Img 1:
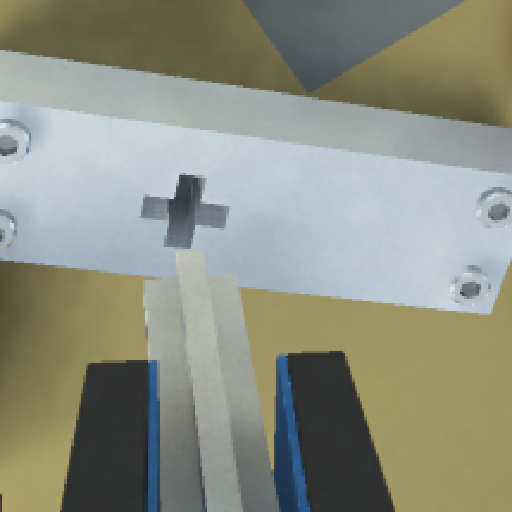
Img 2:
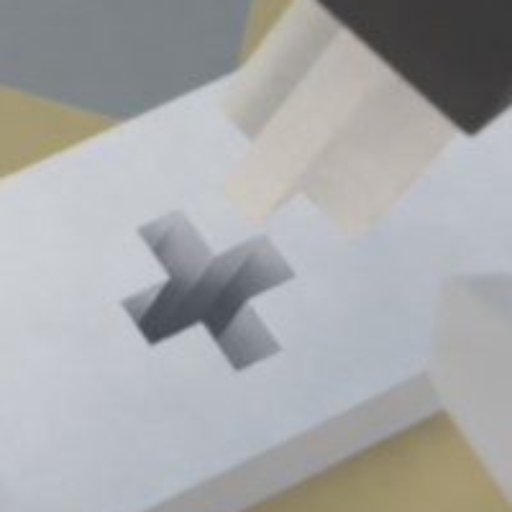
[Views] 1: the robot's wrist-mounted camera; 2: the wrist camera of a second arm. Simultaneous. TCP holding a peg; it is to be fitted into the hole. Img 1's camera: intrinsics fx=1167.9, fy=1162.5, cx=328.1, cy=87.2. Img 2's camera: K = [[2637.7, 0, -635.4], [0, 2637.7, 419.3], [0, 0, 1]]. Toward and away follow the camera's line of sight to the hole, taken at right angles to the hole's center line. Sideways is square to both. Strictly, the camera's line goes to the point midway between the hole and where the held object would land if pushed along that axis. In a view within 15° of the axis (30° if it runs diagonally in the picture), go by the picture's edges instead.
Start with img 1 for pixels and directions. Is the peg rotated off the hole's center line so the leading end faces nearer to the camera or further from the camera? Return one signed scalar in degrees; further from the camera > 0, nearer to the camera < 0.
-2

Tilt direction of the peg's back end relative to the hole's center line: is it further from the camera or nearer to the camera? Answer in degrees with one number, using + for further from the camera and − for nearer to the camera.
2

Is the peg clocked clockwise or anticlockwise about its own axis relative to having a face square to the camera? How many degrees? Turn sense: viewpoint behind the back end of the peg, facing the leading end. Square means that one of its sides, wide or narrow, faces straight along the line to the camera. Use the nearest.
Clockwise, 5 degrees

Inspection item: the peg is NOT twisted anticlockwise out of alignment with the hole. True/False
False

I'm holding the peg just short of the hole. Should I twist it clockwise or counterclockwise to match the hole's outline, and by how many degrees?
Clockwise, 11 degrees.

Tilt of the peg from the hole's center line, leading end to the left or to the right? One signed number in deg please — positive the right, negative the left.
-2

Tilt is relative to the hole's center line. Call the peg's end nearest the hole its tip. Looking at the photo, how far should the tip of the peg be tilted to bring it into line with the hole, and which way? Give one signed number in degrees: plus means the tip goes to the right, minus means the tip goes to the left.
2°
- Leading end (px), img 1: [189, 283]
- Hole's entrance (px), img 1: [184, 212]
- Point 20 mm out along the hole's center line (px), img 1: [191, 298]
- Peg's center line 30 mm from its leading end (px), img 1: [212, 461]
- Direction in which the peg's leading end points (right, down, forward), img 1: [-0.18, -0.49, 0.85]
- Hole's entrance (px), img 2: [208, 288]
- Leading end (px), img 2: [295, 163]
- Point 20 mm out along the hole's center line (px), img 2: [315, 140]
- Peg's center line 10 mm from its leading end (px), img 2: [365, 79]
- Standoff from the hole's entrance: 17.0 mm
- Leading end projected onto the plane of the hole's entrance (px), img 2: [206, 287]
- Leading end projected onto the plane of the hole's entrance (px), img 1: [184, 211]
